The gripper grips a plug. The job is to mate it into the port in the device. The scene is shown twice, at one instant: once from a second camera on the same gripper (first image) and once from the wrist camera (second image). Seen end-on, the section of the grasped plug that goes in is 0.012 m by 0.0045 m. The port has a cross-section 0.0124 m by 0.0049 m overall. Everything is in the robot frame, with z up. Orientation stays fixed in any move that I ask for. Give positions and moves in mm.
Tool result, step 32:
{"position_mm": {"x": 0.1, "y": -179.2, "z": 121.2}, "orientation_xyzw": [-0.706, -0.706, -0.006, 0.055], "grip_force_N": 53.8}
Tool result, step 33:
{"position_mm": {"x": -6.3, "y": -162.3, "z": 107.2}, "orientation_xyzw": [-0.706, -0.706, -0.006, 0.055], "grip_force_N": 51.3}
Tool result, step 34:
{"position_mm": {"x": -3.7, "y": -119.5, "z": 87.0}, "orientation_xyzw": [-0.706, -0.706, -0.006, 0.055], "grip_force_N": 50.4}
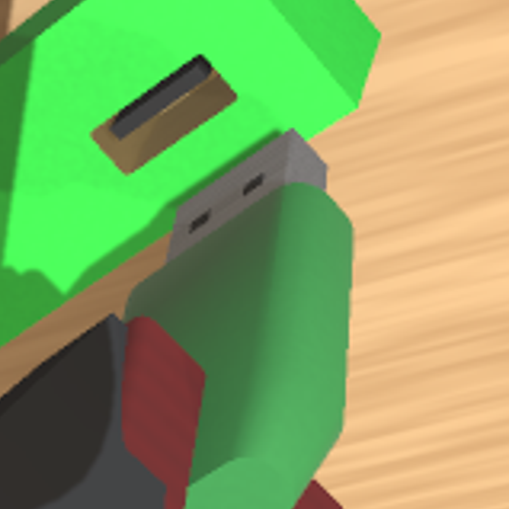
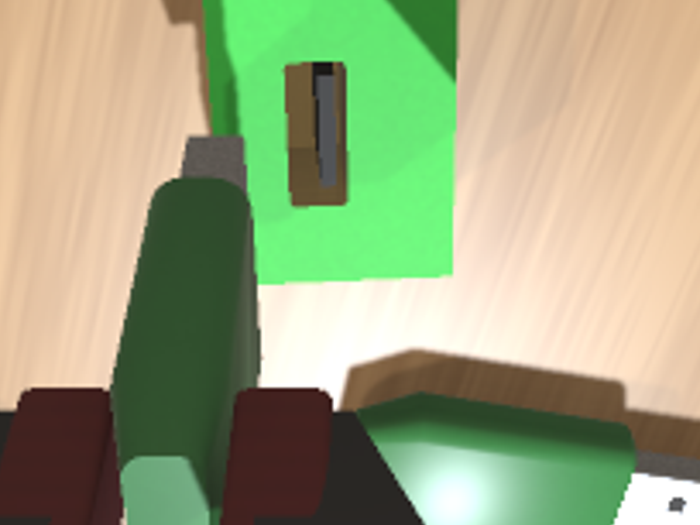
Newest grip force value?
50.4 N
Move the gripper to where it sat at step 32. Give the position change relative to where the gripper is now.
{"x": 3.8, "y": -59.7, "z": 34.2}
